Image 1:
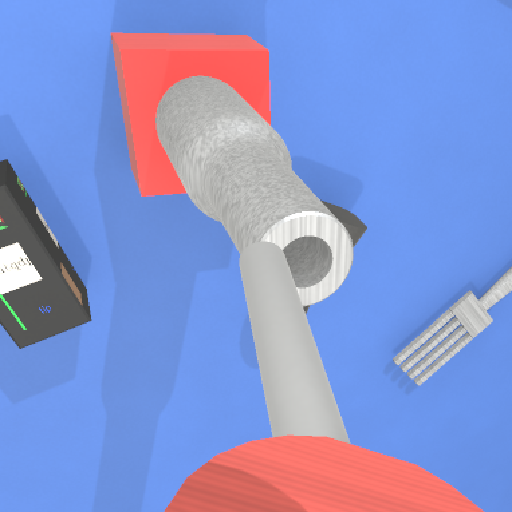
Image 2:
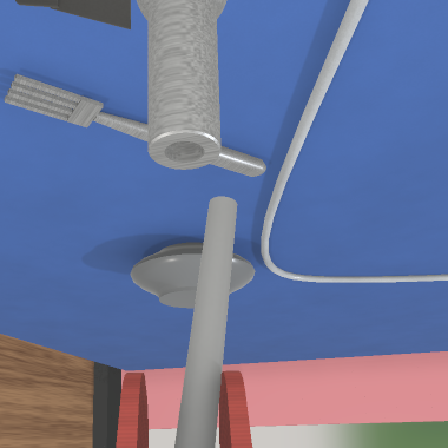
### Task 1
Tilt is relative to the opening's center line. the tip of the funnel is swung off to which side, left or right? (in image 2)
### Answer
right
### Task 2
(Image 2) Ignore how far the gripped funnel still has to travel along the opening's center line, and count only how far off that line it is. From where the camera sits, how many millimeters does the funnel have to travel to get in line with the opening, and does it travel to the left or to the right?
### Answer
7.1 mm, to the left
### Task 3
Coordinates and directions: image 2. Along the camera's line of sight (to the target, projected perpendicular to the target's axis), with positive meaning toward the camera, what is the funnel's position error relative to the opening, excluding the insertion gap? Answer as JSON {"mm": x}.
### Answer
{"mm": 13.6}
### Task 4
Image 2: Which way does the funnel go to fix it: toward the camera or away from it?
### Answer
Away from the camera, 13.6 mm.
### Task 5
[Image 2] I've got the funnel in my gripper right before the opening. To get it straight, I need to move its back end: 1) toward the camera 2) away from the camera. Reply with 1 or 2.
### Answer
2
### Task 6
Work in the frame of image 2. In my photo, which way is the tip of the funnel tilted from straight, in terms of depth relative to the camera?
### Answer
Away from the camera
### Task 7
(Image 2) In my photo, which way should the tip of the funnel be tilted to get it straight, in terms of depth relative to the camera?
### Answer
Toward the camera
